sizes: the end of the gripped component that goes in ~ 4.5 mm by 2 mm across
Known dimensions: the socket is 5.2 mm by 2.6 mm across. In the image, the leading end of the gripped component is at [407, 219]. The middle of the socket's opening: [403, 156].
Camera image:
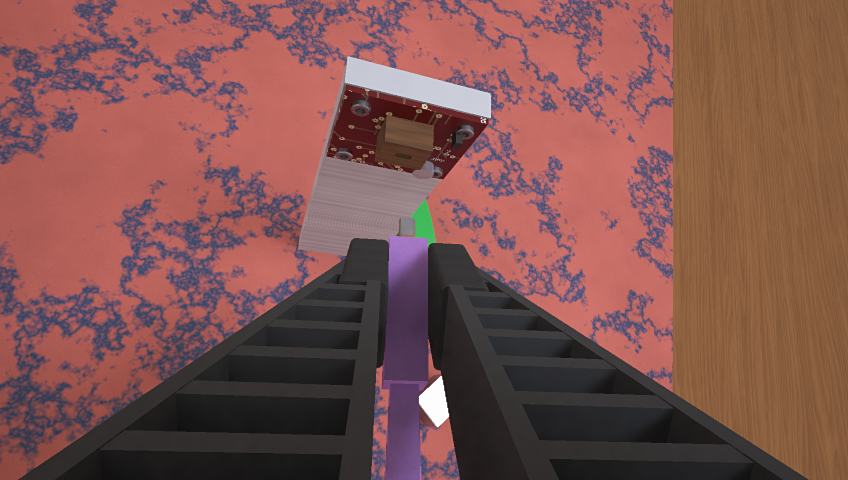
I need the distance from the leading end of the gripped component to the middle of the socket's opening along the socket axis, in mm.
24.9

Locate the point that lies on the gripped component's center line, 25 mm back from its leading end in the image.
[405, 305]

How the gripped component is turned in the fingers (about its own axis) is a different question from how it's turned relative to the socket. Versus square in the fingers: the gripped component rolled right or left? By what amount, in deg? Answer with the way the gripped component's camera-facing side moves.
Can't tell exactly from this view: somewhere between 23 deg left and 5 deg right. A closer look or another angle would help.

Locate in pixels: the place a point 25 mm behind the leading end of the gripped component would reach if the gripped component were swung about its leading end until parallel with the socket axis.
[402, 309]

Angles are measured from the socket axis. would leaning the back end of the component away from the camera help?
yes

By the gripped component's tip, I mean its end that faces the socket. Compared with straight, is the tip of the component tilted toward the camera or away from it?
The tip is tilted 9° away from the camera.

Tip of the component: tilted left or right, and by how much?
Left by 2°

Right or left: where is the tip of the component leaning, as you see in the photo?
left

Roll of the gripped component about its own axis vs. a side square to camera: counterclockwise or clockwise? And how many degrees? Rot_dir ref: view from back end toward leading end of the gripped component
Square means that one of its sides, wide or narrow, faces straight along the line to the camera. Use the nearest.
Hard to tell from this view: somewhere between 13 deg clockwise and 15 deg counterclockwise. A closer look or another angle would help.

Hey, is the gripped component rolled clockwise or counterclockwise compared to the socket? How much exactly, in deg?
Hard to tell from this view: somewhere between 14 deg clockwise and 15 deg counterclockwise. A closer look or another angle would help.

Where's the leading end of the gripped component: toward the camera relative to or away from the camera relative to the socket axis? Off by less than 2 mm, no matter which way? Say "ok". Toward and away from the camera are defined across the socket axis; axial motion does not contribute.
toward

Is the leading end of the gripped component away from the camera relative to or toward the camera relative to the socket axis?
toward

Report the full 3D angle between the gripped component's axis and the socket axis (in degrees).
9
